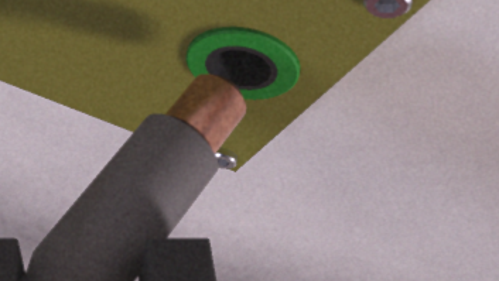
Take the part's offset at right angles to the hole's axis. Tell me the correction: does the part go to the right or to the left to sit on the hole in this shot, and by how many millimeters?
To the right, 2 millimeters
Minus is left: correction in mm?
2 mm
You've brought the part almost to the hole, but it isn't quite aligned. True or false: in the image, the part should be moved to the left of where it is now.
False
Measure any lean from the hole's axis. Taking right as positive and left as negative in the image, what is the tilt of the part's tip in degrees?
21°
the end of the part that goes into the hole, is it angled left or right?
right
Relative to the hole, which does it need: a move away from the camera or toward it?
away
